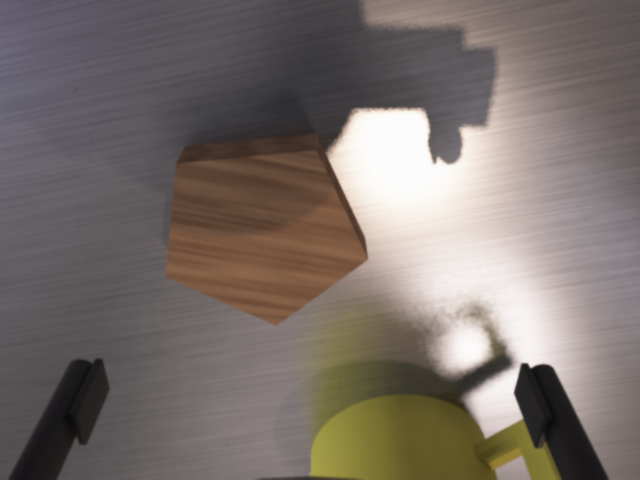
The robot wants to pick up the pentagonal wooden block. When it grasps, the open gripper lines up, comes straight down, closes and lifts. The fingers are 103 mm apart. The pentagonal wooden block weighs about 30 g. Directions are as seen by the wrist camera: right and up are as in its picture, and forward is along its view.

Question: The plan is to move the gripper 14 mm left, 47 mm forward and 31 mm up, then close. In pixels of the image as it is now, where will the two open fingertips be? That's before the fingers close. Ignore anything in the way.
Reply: [118, 248] and [427, 251]

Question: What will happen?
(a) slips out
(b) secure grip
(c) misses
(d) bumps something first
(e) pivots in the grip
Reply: c
